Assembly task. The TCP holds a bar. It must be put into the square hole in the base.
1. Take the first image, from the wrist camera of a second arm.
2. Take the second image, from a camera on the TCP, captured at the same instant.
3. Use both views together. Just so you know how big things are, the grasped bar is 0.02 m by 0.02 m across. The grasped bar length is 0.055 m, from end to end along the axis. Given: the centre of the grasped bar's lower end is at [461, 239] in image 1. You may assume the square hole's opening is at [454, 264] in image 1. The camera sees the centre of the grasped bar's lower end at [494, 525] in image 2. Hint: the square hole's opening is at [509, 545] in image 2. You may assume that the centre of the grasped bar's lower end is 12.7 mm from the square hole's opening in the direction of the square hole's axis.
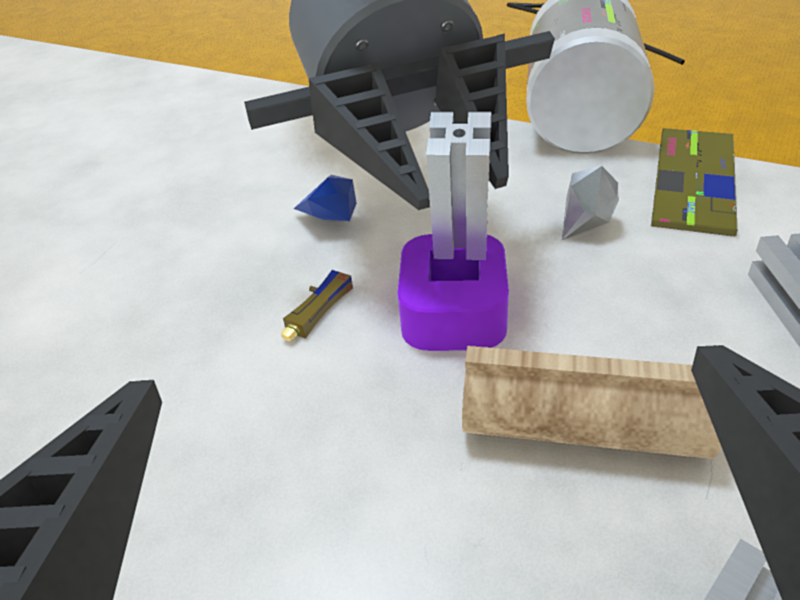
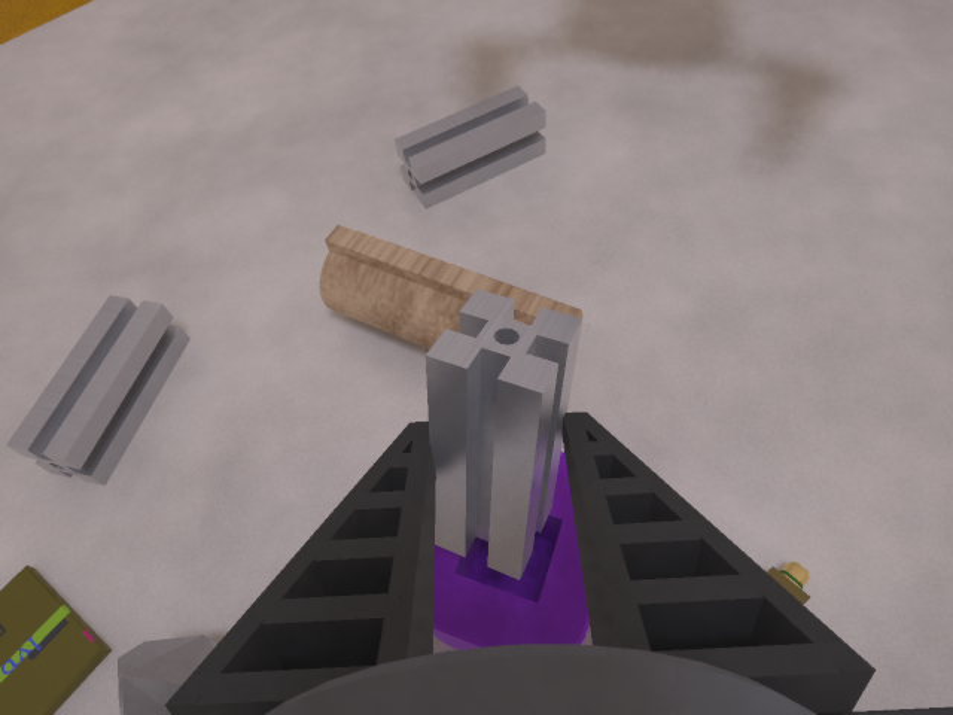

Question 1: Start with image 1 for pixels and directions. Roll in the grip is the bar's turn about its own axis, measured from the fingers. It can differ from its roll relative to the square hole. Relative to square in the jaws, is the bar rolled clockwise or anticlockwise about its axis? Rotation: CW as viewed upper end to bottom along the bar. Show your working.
Across its bottom, its midline runs from [435, 238] to [486, 239]
Square in the fingers, that would run from [437, 247] to [484, 231]
So it's rolled about 26° clockwise
Answer: Clockwise
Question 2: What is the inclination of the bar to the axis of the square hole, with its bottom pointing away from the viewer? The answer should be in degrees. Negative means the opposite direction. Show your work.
If it were straight, the bar would be seen about 54° from end-on
It's seen about 39° from end-on
Its upper end leans 54 - 39 = 15° toward the viewer, so its bottom points away from the viewer
Answer: 15
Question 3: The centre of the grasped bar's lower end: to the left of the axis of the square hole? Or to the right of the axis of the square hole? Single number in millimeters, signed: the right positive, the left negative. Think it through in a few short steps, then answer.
Bottom at [461, 239], square hole at [454, 264]
Gap along the axis ≈ 12.7 mm
Pushed straight in, it lands at [461, 264]
Its miss has a component of 7.2 px to the right
Scale that way ≈ 2.46 px/mm
Offset = 7.2 / 2.46 = 2.9 mm
Answer: 2.9
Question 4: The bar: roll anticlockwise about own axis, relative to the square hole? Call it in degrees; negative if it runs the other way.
-4
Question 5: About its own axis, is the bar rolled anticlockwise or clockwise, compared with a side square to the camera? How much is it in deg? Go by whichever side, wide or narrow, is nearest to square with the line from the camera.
4 deg clockwise
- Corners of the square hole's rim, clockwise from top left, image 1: [429, 250], [479, 249], [480, 280], [428, 281]
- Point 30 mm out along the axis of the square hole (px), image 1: [452, 202]
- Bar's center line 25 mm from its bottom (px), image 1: [460, 196]
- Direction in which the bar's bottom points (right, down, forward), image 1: [0.09, 0.55, 0.83]
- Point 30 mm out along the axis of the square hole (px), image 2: [503, 501]
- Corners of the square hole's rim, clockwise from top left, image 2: [483, 494], [563, 519], [538, 603], [454, 573]
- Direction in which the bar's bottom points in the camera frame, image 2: [-0.02, 0.74, 0.67]
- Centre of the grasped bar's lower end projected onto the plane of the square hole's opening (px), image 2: [497, 542]
